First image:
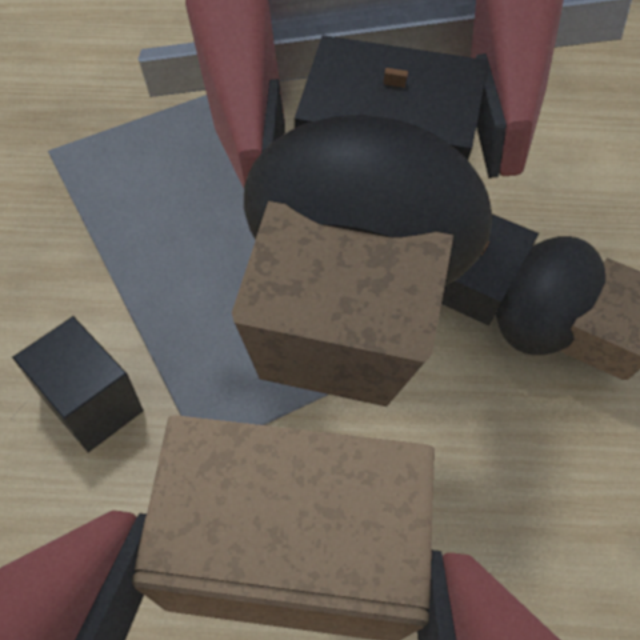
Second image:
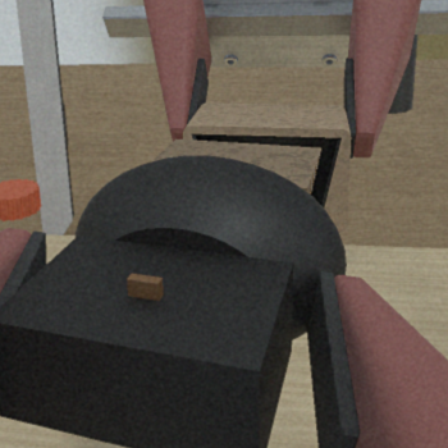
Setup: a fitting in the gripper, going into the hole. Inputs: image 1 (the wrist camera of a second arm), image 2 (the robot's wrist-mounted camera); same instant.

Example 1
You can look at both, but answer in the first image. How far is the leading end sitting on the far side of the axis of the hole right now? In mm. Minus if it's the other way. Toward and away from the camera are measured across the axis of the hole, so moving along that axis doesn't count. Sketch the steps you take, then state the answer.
The first image: leading end at (324, 369), hole at (298, 460)
The second image: leading end at (247, 181), hole at (264, 178)
Let g be the gap along the axis, d the offset away from the first image's camera, and s the offset to the right in the first image
s ≈ 2.6 mm
In the first image it looks 15.9 mm out along the axis: 0.94 g - 0.34 d = 15.9
In the second image it looks 1.5 mm out along the axis: 0.35 g + 0.92 d + 0.19 s = 1.5
Solving: g = 15.2 mm, d = -4.7 mm
Answer: -4.7
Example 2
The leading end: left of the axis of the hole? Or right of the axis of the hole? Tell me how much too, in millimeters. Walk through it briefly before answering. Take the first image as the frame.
Leading end at (324, 369), hole at (298, 460)
Gap along the axis ≈ 15.2 mm
Pushed straight in, it lands at (315, 452)
Its miss has a component of 15.9 px right
Scale that way ≈ 6.1 px/mm
Offset = 15.9 / 6.1 = 2.6 mm
Answer: Right, 2.6 mm
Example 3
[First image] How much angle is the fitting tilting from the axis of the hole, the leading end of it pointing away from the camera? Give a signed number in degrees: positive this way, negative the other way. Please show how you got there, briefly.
Leading end at (324, 369)
50 mm back along its center line: (378, 157)
If it were straight, that would be at (349, 152)
The difference has a component of 0.6 px farther from the camera
At about 3.9 px/mm, that's 0.6 / 3.9 = 0.2 mm
Its tail end leans asin(0.2 / 50) = 0° that way
Answer: 0
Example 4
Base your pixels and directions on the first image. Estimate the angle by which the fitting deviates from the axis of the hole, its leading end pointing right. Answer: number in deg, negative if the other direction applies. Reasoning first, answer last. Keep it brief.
Leading end at (324, 369)
50 mm back along its center line: (378, 157)
If it were straight, that would be at (349, 152)
The difference has a component of 28.9 px right
At about 4.98 px/mm, that's 28.9 / 4.98 = 5.8 mm
Its tail end leans asin(5.8 / 50) = 7° that way, so its leading end points left
Answer: -7
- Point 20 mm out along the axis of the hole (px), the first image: (311, 356)
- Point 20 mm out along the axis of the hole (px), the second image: (257, 210)
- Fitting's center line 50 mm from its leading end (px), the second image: (177, 294)
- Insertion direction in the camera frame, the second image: [0.23, -0.27, 0.94]
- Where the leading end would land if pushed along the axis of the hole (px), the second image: (253, 160)
